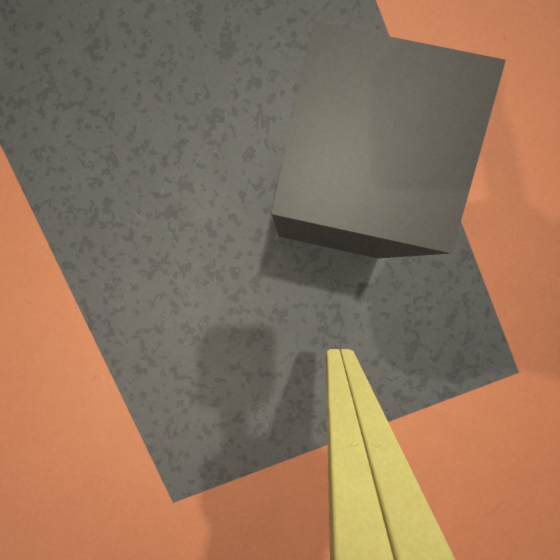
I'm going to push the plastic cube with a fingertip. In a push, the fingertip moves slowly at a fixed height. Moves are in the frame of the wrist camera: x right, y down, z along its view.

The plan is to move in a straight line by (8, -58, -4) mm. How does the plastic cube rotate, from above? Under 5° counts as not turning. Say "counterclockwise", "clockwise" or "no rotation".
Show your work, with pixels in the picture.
The push goes from (338, 353) to (361, 204).
In the picture, it goes mostly up.
The center of mass is at (355, 176). Projected to the push's height, it's at (369, 159).
The push's line passes through the center of mass.
Pushing up, through the center of mass, slides it with almost no turn.
Answer: no rotation
